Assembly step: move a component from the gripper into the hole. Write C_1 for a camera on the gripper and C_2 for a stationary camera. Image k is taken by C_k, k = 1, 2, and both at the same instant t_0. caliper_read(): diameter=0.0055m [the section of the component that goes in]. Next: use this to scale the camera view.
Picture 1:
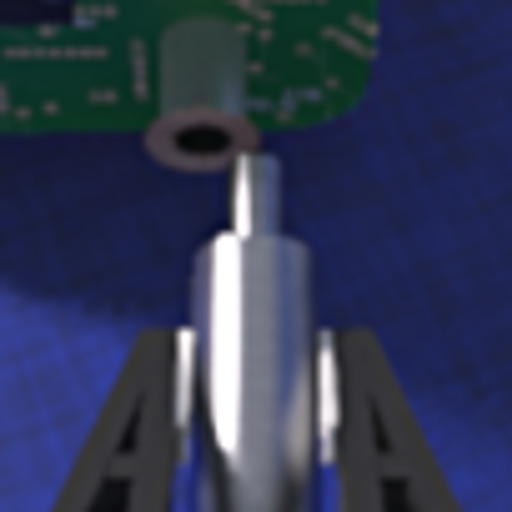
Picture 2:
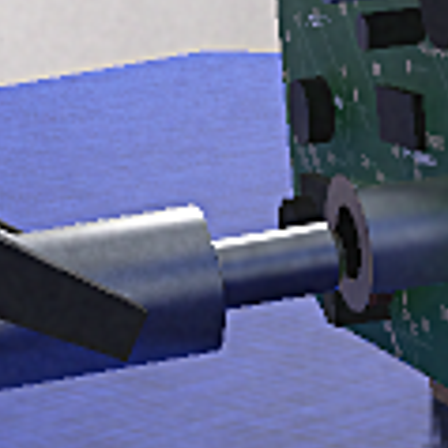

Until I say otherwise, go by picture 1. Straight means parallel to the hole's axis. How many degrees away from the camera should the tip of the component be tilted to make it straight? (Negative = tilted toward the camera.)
2°
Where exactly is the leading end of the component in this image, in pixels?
[255, 161]
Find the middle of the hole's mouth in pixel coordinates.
[202, 140]
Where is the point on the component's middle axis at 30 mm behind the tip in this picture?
[255, 461]
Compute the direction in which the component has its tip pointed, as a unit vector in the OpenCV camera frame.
[0.00, -0.79, 0.62]
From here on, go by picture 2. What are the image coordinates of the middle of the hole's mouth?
[348, 242]
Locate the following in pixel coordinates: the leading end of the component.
[337, 255]
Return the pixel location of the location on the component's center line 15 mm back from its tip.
[154, 287]
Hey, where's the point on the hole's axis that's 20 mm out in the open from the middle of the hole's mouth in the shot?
[110, 277]
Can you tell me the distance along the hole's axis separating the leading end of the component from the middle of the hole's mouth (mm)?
2.7 mm
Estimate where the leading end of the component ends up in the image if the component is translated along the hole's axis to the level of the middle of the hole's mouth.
[369, 250]
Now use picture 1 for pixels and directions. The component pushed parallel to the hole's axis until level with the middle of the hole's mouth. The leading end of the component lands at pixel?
[255, 138]
